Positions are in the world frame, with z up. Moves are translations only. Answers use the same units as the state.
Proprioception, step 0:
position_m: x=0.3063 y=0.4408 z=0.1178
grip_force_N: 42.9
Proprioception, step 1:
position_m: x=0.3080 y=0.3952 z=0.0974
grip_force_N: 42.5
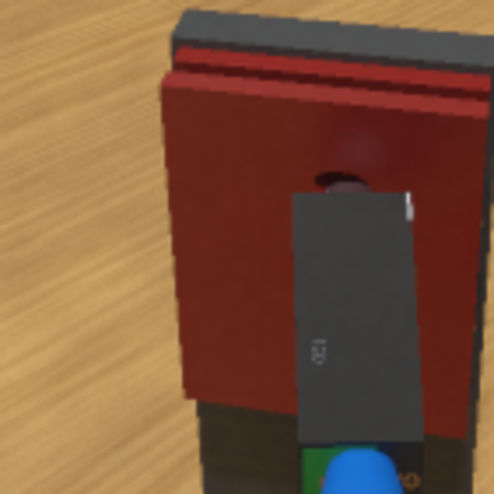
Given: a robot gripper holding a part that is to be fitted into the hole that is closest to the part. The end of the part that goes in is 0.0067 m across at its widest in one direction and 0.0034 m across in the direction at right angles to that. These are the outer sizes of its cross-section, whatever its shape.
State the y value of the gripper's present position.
0.3952
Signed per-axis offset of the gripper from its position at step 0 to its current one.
x=0.0017 y=-0.0456 z=-0.0204
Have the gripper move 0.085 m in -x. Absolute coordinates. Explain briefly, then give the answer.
Now at x=0.3080 y=0.3952 z=0.0974
Move by x=-0.0850 y=0.0000 z=0.0000
x: 0.3080 - 0.0850 = 0.2230
y: 0.3952 + 0.0000 = 0.3952
z: 0.0974 + 0.0000 = 0.0974
Answer: x=0.2230 y=0.3952 z=0.0974
